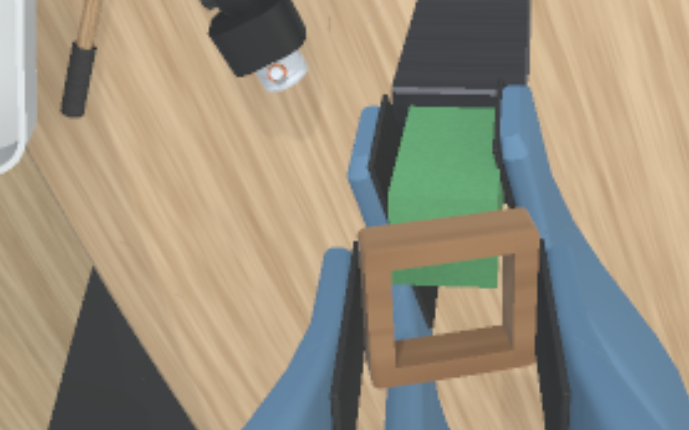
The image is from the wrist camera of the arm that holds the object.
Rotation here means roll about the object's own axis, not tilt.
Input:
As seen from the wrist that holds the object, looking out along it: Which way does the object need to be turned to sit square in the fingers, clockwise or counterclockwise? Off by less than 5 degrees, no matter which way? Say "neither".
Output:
neither
